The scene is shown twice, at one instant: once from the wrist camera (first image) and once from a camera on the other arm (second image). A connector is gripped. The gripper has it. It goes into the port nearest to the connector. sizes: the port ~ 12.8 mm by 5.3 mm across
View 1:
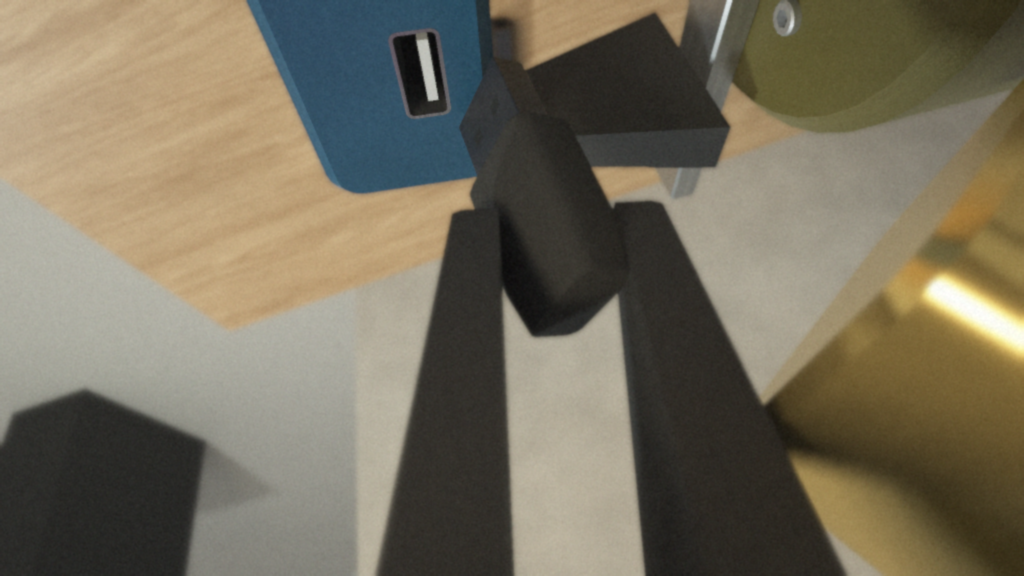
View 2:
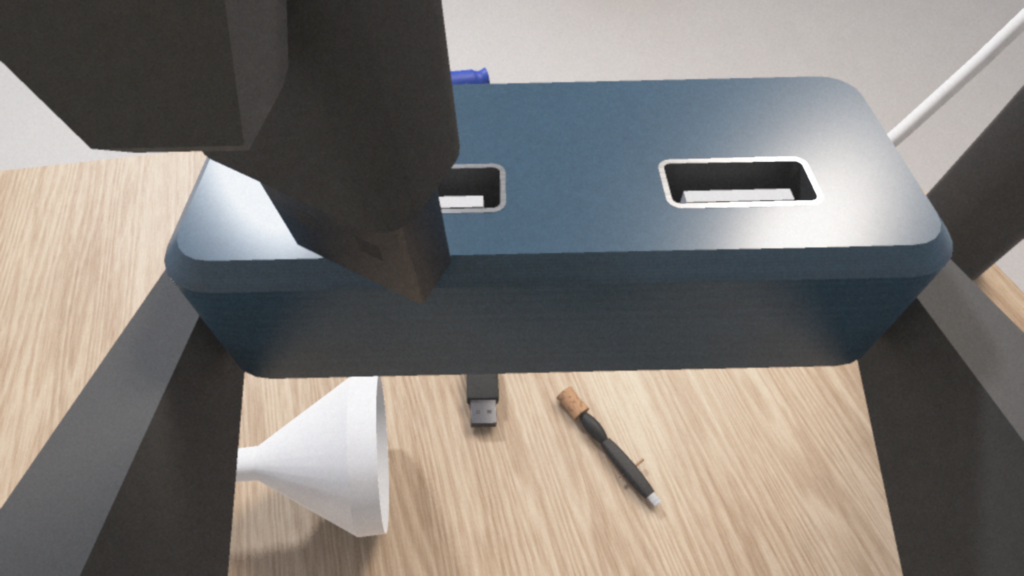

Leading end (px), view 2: x=373, y=253
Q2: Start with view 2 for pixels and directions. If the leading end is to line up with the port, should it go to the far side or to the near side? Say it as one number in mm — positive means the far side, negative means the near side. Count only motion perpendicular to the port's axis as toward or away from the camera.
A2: 7.2
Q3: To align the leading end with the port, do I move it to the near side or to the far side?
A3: Far side
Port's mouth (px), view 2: x=429, y=188
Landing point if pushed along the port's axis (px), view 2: x=376, y=262
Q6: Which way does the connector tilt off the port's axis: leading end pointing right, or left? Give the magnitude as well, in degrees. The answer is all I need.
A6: Right, 2.1°
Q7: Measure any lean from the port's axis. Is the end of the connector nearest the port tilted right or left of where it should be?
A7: right
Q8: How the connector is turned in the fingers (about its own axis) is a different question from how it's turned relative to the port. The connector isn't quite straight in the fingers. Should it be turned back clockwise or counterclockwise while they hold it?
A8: It should be turned back counterclockwise, 28.8 degrees.
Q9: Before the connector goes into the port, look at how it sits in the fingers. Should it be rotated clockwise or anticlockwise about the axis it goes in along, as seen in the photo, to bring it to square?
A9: It should be rotated anticlockwise.
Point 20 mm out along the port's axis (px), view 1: x=437, y=195
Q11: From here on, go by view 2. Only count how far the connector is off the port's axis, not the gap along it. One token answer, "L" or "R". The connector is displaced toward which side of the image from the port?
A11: L
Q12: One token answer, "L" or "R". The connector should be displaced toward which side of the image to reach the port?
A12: R
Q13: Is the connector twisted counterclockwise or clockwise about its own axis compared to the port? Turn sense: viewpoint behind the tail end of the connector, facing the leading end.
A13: Clockwise
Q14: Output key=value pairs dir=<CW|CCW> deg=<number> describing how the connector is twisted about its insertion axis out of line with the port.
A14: dir=CW deg=28.8
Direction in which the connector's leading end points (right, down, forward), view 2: [0.01, 0.48, 0.88]
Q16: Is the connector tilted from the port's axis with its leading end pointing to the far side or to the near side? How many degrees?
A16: Far side, 8.2°
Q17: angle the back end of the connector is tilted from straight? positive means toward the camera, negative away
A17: +8.2°
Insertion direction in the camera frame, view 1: [-0.16, -0.85, 0.50]
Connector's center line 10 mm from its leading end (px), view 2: x=340, y=170
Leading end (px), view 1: x=488, y=95
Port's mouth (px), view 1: x=421, y=76
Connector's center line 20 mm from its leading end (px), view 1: x=537, y=207
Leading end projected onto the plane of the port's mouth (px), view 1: x=487, y=90
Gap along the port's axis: 1.1 mm
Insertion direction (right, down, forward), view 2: [0.01, 0.60, 0.80]
